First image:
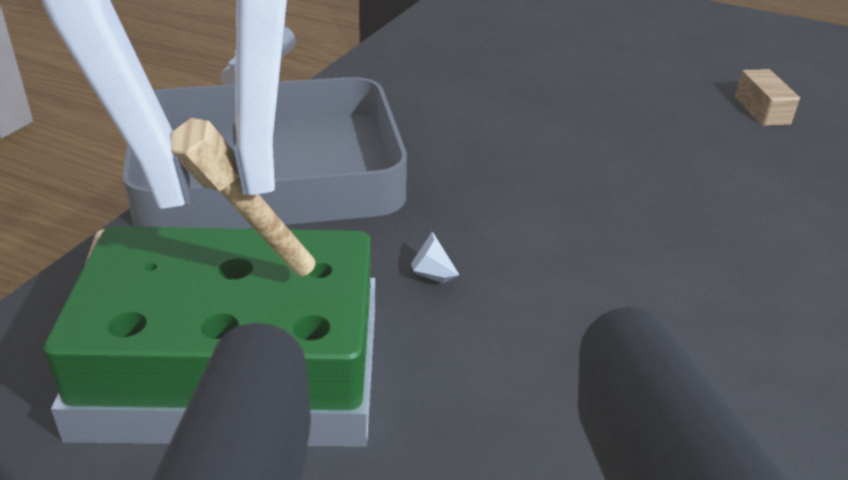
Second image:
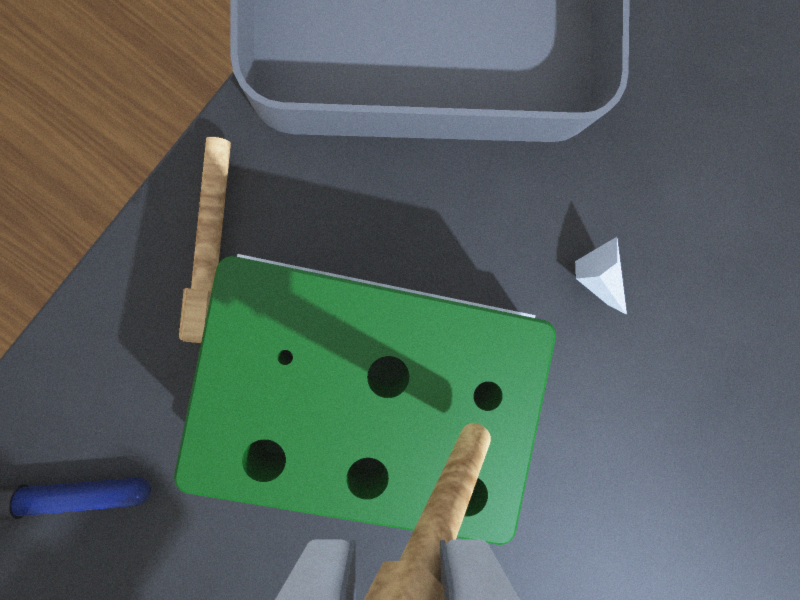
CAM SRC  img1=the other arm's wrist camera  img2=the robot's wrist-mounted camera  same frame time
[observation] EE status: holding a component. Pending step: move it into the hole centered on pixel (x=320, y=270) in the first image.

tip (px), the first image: (304, 265)
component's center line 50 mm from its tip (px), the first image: (238, 192)
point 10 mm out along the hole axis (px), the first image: (319, 251)
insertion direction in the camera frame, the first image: [-0.03, 0.80, 0.60]
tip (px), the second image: (475, 436)
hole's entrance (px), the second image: (488, 396)
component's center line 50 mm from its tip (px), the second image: (428, 550)
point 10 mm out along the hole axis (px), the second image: (496, 403)
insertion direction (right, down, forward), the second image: [-0.08, -0.02, 1.00]
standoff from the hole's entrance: 11.4 mm
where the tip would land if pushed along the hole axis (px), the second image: (467, 426)
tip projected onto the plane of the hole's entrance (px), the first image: (305, 288)
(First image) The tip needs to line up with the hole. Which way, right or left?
right
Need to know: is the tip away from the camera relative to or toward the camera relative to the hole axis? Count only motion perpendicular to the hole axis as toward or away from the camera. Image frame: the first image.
toward
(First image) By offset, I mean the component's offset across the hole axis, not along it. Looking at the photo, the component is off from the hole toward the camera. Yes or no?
Yes
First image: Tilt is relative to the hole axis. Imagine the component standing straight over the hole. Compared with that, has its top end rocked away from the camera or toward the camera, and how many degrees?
Toward the camera, 16 degrees.
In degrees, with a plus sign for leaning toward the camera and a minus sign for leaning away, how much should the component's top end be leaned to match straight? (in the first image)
-16°
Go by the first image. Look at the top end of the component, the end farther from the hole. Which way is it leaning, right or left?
Left
